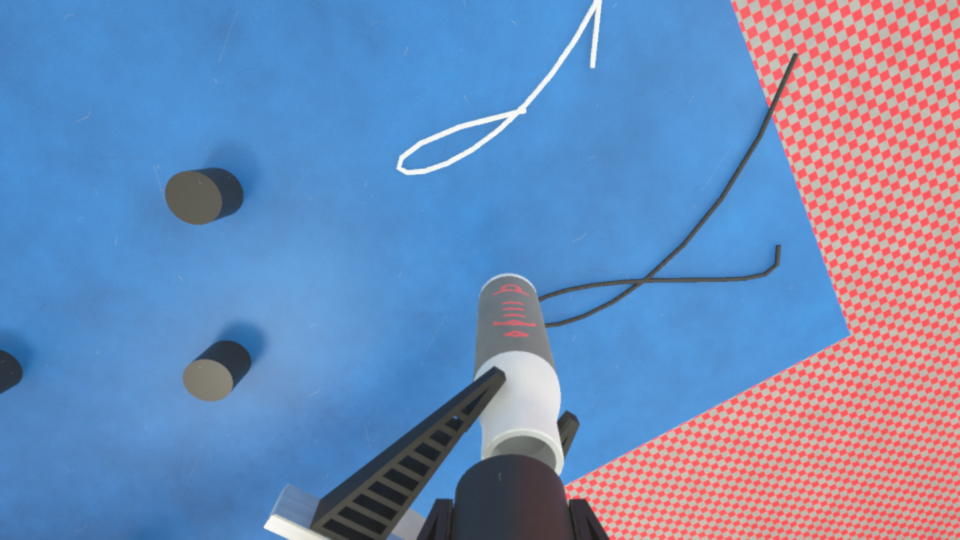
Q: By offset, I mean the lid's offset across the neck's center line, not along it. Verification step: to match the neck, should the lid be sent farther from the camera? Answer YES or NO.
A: NO
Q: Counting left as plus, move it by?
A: -4 mm
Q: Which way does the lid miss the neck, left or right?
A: left
